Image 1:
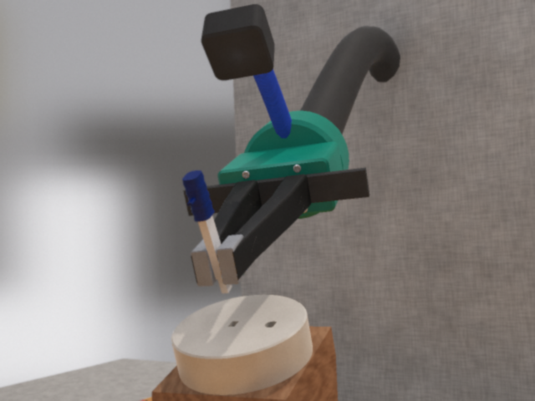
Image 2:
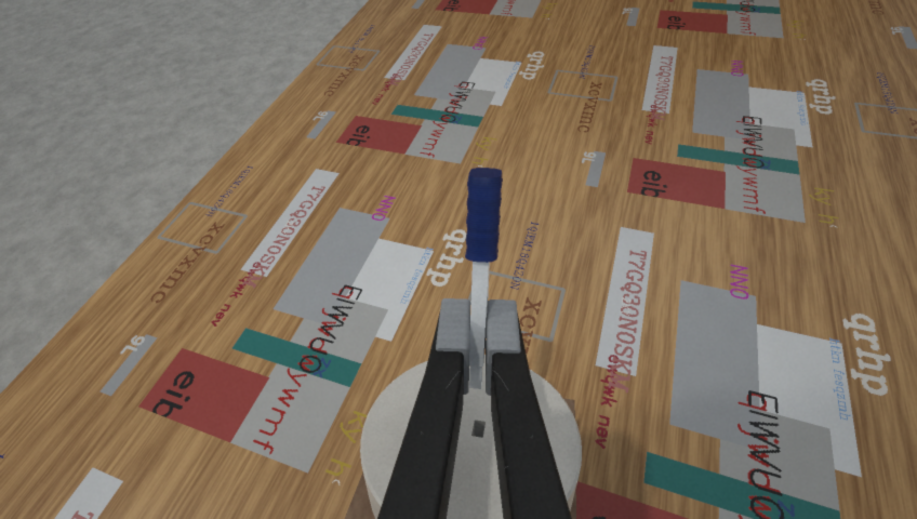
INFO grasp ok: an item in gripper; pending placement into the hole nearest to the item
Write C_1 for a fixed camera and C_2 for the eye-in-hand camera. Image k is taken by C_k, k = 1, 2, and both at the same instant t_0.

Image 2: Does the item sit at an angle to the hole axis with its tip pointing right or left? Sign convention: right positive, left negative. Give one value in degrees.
-1

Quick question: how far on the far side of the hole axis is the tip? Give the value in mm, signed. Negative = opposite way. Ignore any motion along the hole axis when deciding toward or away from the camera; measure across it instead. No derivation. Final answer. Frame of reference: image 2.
1.9

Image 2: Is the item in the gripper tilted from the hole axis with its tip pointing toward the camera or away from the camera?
Toward

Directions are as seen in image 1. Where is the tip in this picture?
[227, 290]

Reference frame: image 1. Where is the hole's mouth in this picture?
[233, 323]

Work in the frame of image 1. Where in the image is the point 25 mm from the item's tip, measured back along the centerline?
[213, 245]

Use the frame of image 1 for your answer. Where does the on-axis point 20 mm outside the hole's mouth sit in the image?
[225, 286]

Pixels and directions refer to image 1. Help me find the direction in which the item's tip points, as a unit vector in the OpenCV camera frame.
[0.23, 0.89, 0.40]

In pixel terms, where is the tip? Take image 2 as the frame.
[476, 382]

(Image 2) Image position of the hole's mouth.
[478, 428]

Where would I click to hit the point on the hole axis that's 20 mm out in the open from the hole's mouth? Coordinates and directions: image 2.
[479, 385]

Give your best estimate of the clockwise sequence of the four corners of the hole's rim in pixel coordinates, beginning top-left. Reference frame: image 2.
[474, 419], [485, 421], [482, 437], [471, 435]

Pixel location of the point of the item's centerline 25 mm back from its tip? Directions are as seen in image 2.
[479, 308]

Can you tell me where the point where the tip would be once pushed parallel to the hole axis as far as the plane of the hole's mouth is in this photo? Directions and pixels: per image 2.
[475, 423]

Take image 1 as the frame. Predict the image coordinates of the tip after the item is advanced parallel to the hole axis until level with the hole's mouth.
[234, 325]

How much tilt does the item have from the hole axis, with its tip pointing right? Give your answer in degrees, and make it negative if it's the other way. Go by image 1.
5

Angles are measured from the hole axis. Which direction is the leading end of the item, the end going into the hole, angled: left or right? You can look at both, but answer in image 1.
right
